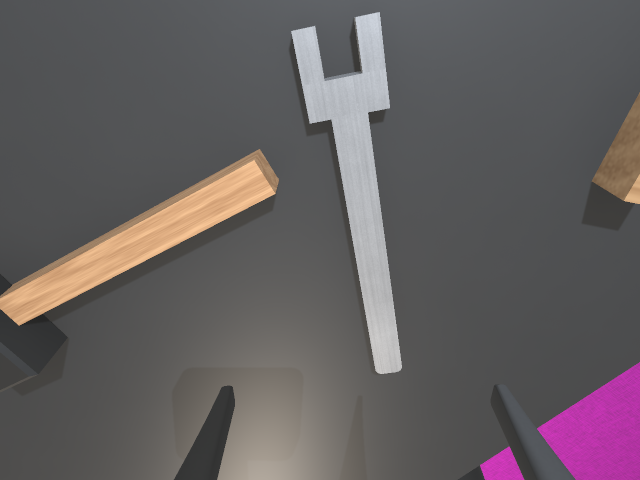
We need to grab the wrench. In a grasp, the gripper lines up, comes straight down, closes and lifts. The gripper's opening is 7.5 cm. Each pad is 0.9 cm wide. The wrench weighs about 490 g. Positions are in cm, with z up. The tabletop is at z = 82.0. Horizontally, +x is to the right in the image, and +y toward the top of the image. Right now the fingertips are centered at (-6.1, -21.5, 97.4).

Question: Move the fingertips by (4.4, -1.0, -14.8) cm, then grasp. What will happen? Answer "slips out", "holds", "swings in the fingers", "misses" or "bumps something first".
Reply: bumps something first

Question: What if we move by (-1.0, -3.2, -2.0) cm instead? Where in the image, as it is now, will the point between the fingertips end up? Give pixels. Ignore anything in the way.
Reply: (327, 409)

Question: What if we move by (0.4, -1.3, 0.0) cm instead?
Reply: (373, 423)

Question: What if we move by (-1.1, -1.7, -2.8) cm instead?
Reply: (323, 366)
